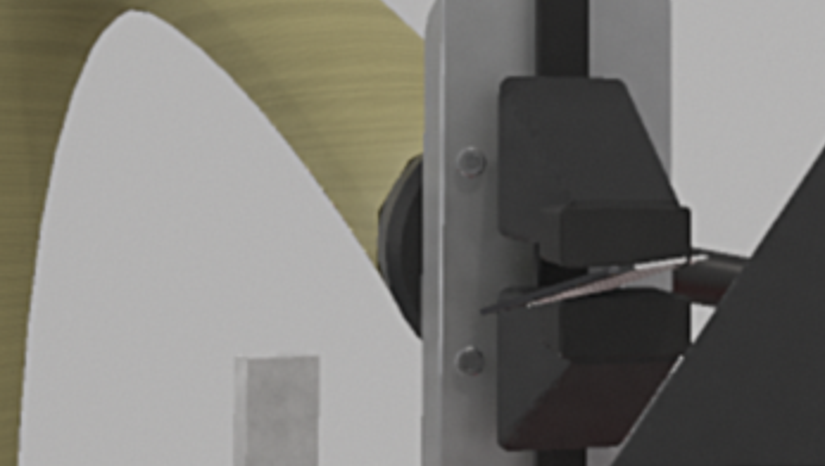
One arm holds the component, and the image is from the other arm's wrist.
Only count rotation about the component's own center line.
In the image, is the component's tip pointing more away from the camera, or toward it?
toward
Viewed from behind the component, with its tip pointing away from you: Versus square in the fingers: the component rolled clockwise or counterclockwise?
clockwise
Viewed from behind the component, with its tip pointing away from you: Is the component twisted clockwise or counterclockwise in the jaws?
clockwise
